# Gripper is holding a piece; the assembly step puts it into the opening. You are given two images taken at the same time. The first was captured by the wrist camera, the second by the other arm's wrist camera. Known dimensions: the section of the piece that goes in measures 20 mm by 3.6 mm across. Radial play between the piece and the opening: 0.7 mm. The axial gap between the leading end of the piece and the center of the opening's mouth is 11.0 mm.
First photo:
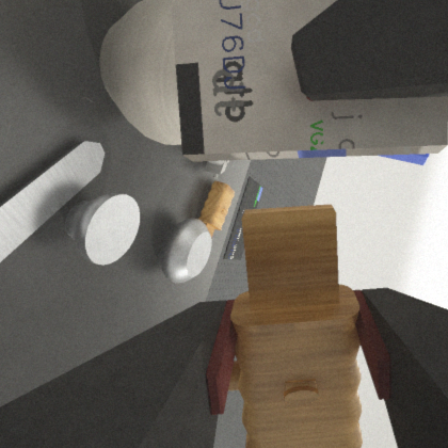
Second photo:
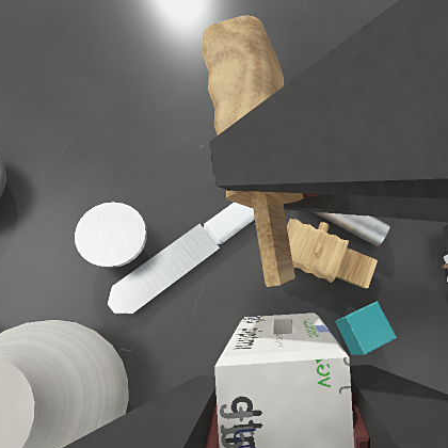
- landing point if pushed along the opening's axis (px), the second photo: (284, 324)

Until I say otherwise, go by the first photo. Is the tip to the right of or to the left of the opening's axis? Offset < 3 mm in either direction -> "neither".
neither

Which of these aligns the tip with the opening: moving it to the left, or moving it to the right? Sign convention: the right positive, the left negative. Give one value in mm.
2
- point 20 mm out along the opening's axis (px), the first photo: (298, 249)
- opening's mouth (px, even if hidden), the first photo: (294, 157)

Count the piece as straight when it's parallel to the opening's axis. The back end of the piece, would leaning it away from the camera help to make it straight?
No
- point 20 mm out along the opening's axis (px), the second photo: (279, 248)
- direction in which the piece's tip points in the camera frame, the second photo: [0.16, 0.99, 0.00]
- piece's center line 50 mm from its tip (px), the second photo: (251, 94)
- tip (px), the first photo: (288, 208)
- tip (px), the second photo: (282, 282)

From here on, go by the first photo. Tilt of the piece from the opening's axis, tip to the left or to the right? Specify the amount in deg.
left, 1°
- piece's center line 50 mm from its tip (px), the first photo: (301, 405)
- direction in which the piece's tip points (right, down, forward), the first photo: [-0.06, -0.97, -0.22]

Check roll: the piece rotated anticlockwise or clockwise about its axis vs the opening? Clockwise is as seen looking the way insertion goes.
clockwise
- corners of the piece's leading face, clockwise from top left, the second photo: (266, 287), (283, 279), (294, 278), (280, 285)
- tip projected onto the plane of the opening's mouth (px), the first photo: (286, 157)
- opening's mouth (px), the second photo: (283, 325)

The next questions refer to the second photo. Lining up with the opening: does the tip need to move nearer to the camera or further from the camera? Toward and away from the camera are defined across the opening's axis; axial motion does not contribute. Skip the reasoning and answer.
nearer

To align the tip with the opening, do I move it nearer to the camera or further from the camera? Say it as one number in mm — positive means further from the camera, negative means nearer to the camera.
-2
